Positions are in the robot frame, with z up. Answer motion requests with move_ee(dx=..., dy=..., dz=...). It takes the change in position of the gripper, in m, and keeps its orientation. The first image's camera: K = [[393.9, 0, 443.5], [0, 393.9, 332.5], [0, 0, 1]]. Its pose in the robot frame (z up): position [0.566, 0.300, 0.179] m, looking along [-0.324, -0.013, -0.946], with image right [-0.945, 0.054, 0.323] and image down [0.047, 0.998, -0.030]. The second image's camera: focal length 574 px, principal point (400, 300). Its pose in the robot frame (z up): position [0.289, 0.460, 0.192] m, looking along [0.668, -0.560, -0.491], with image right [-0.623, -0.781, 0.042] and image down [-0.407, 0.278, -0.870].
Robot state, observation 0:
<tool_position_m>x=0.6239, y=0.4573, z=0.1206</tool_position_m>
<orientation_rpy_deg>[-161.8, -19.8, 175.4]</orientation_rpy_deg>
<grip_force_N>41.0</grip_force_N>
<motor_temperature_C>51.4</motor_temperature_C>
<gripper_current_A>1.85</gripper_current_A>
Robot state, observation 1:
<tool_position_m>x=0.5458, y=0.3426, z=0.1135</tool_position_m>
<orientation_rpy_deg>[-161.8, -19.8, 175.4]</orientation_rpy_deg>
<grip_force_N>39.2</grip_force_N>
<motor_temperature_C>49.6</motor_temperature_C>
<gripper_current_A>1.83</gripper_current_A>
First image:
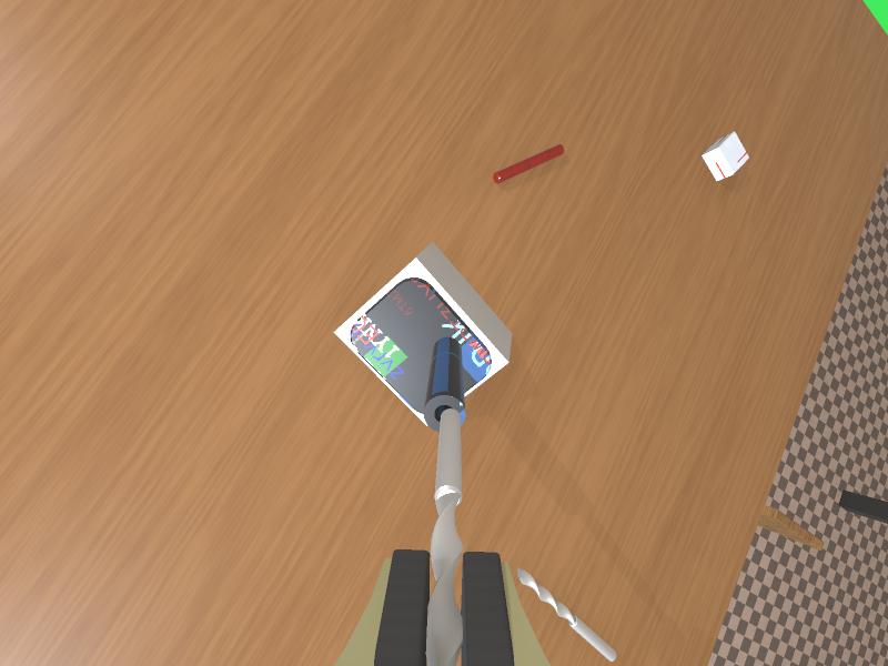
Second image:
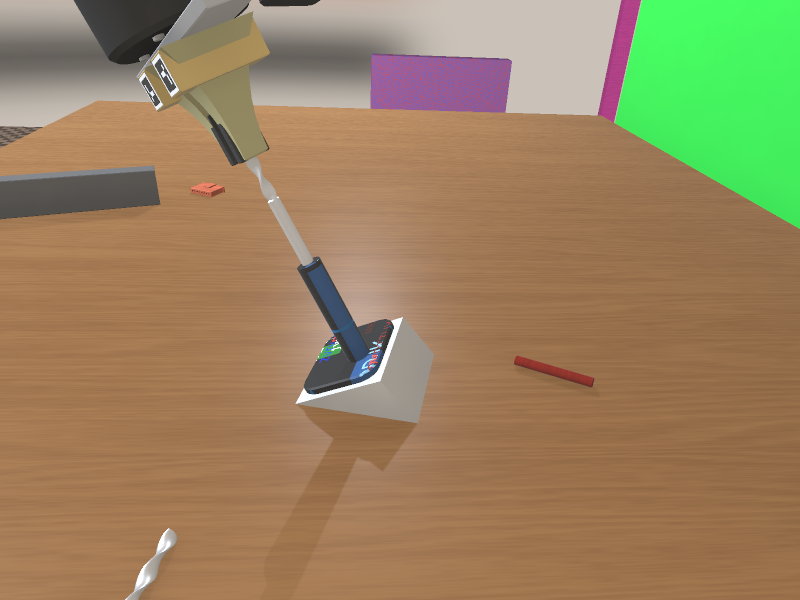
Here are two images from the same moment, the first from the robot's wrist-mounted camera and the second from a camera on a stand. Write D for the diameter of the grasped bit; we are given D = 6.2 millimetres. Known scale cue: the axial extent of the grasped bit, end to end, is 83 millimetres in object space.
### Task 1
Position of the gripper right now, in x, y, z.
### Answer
x=0.5458, y=0.3426, z=0.1135
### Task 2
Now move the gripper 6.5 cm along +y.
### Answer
move_ee(dx=0.0000, dy=0.0650, dz=0.0000)
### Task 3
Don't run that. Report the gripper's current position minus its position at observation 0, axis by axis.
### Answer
x=-0.0781, y=-0.1147, z=-0.0071
